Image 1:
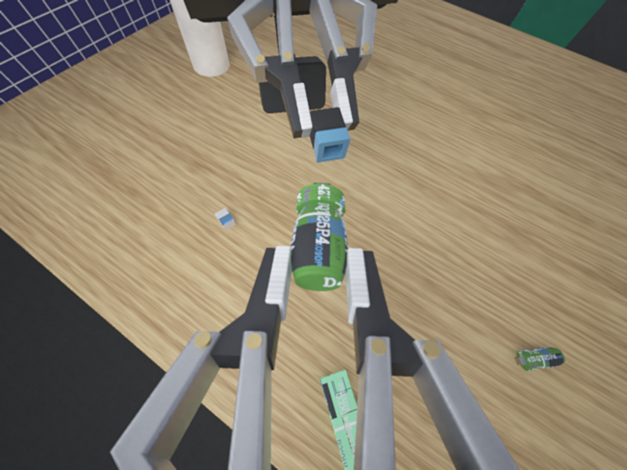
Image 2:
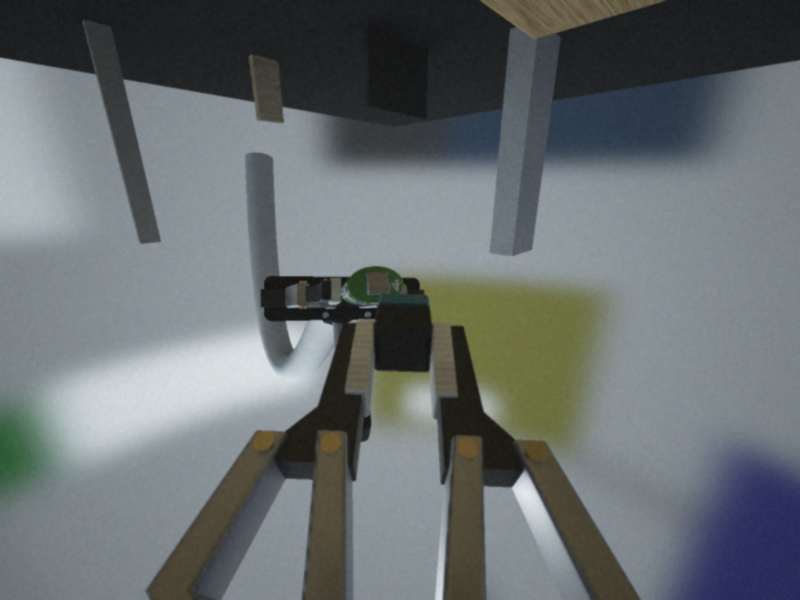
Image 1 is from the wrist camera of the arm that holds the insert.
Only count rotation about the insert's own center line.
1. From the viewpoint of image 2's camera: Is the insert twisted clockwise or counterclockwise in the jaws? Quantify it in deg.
2.8° counterclockwise

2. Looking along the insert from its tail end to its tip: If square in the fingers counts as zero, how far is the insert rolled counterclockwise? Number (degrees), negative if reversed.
-2.8

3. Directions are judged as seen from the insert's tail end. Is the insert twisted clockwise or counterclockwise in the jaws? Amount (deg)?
2.8° clockwise

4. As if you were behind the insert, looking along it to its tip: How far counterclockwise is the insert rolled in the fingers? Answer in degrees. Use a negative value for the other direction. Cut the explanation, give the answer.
-2.8
